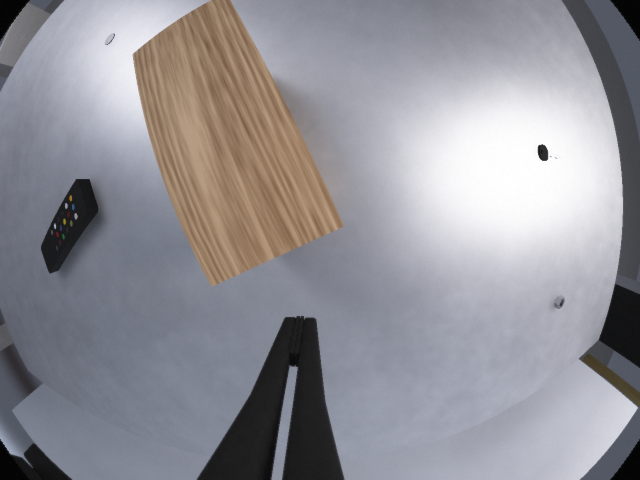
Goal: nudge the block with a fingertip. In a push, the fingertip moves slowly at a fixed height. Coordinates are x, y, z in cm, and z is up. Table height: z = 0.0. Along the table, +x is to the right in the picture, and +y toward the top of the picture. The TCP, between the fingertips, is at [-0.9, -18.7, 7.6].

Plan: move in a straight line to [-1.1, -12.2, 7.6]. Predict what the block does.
It slides, and turns counterclockwise by about 10° (seen from above).

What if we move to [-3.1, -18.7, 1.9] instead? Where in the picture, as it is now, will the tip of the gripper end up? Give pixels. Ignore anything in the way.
[277, 282]

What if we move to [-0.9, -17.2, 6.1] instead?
[302, 285]

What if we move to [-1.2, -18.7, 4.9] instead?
[298, 300]

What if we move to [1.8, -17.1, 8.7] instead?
[361, 304]

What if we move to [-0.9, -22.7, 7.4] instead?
[303, 378]

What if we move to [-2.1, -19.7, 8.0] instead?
[275, 343]

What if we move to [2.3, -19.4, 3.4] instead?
[353, 300]
